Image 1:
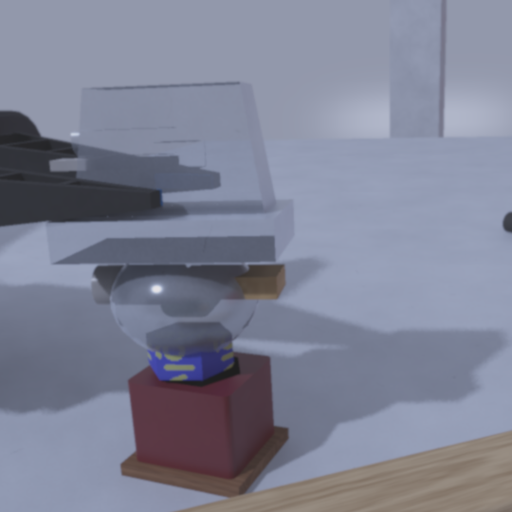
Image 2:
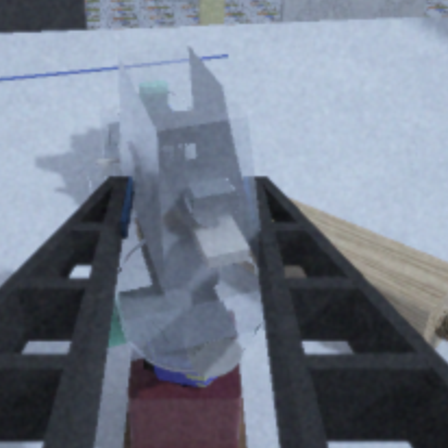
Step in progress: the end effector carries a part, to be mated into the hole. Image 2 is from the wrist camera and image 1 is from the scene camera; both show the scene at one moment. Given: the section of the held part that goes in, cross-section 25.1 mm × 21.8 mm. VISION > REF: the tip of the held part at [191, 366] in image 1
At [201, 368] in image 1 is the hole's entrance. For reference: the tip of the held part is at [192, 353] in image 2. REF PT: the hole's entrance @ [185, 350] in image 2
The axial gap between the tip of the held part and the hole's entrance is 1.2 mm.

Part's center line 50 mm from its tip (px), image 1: [177, 192]
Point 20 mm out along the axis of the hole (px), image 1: [195, 303]
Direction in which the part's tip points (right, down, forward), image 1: [0.04, 0.97, 0.24]
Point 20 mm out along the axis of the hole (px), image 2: [184, 294]
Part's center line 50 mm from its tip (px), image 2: [182, 197]
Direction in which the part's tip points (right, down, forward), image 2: [0.04, 0.84, 0.54]
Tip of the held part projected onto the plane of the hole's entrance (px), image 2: [192, 356]
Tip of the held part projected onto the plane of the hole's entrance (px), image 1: [191, 370]
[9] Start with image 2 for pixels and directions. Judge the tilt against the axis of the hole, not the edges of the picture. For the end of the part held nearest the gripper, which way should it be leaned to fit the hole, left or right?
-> right
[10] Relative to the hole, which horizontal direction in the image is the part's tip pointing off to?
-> Right
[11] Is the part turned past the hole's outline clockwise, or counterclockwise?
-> counterclockwise
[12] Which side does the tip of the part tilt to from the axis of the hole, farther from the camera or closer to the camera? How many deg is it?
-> Farther, 1 degree
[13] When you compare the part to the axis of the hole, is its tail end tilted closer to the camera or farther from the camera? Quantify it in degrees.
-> Closer, 1 degree
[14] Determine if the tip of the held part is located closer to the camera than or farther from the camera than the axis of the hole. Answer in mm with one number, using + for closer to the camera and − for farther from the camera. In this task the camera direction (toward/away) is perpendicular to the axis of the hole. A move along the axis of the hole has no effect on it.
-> 2.1
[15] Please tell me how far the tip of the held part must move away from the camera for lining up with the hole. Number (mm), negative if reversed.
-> 2.1
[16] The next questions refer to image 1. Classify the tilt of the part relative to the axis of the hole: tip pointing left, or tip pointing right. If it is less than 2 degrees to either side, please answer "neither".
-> neither
